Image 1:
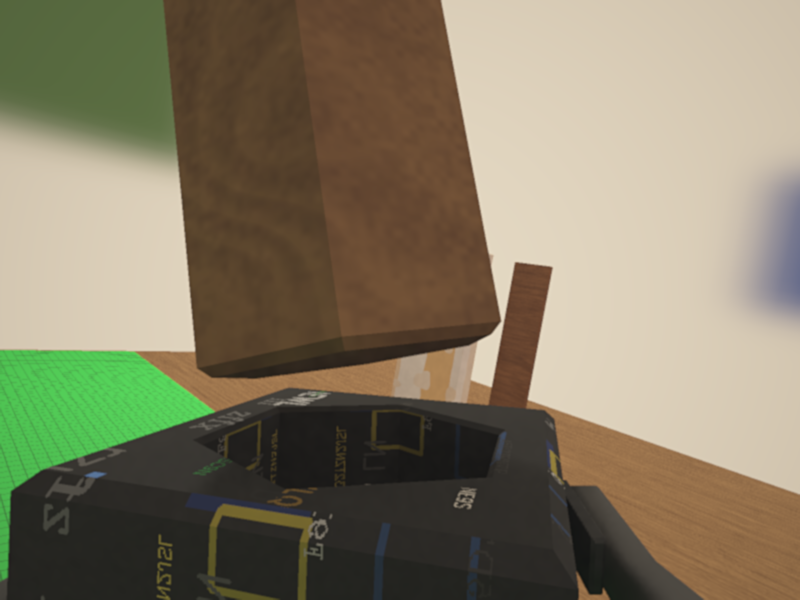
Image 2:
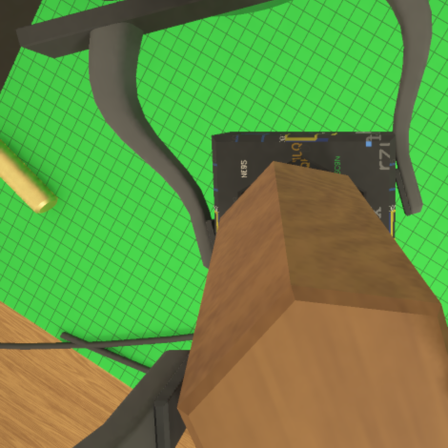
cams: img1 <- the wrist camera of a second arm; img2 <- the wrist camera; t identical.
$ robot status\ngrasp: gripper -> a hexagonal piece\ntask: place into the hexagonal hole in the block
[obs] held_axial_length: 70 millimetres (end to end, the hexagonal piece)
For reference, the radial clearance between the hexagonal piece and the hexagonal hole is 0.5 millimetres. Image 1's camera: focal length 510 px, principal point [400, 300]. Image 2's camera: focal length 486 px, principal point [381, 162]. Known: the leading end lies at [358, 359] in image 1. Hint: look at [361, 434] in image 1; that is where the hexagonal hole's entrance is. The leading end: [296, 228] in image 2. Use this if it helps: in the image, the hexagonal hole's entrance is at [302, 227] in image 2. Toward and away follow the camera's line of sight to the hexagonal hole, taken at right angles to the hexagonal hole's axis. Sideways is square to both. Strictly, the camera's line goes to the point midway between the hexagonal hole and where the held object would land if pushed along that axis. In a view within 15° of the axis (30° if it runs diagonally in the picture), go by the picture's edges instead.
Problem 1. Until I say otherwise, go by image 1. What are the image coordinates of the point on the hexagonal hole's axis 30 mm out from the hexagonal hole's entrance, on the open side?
[369, 204]

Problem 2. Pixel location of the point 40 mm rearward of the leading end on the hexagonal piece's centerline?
[317, 71]

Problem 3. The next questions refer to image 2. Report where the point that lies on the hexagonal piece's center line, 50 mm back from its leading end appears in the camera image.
[320, 334]

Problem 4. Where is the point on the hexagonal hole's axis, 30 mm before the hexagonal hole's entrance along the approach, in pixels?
[283, 262]

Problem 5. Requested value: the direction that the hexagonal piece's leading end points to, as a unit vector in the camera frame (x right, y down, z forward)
[-0.24, -0.21, 0.95]

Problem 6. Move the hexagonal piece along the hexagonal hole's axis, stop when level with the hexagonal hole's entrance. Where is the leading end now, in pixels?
[302, 219]

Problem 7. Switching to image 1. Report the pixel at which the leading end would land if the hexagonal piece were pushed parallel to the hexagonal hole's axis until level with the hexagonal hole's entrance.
[355, 439]

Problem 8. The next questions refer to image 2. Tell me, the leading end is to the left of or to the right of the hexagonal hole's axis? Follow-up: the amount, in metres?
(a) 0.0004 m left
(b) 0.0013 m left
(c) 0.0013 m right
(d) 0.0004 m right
b

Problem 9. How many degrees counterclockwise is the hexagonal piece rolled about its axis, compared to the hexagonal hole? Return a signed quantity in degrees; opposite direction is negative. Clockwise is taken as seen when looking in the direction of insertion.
+16.3

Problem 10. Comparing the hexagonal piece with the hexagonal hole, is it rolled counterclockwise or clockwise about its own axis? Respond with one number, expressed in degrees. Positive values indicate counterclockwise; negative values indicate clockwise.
+16.3

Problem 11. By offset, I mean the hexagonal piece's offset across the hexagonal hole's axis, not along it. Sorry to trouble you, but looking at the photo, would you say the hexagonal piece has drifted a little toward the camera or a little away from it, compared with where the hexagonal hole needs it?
toward

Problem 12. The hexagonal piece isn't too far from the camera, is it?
No, it isn't.

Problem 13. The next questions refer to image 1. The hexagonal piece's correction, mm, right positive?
0.7 mm

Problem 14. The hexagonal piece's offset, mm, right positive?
-0.7 mm
